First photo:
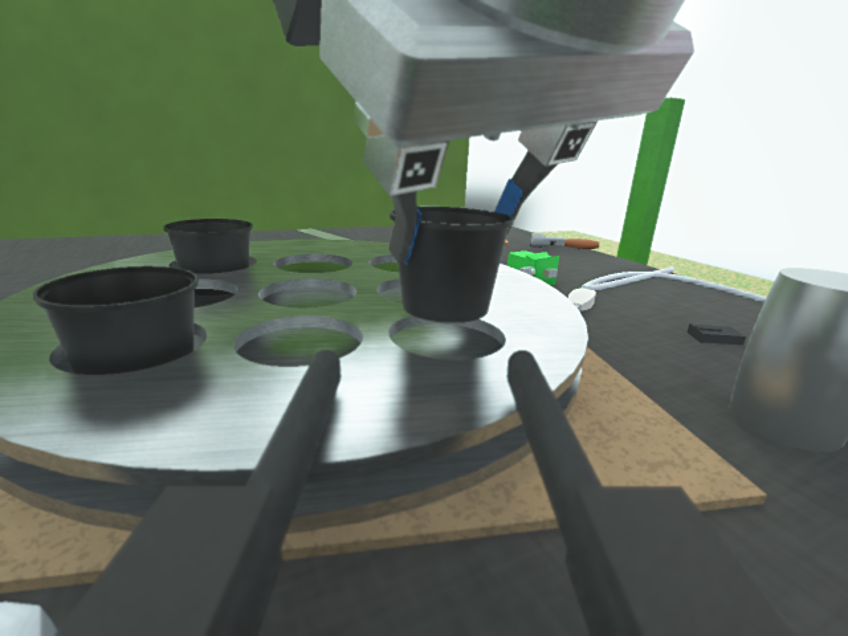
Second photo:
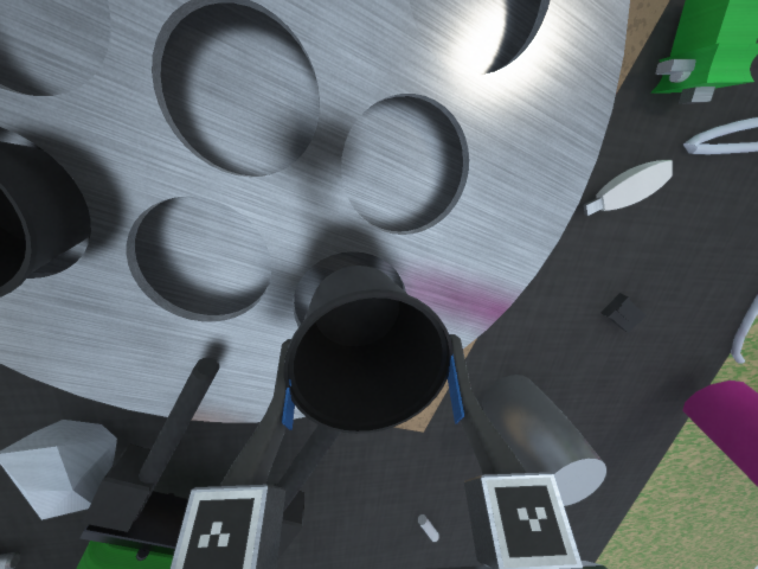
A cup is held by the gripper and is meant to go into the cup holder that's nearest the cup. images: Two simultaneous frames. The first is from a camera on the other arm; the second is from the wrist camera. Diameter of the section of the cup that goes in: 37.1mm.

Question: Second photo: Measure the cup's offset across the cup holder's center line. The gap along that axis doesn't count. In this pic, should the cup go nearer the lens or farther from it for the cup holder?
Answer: Farther
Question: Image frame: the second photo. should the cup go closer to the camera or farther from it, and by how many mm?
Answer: farther from the camera, 4.0 mm
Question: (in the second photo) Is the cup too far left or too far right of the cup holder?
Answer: right
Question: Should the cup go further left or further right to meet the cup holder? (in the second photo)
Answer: left
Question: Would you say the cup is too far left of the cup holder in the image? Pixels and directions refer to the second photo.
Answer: No
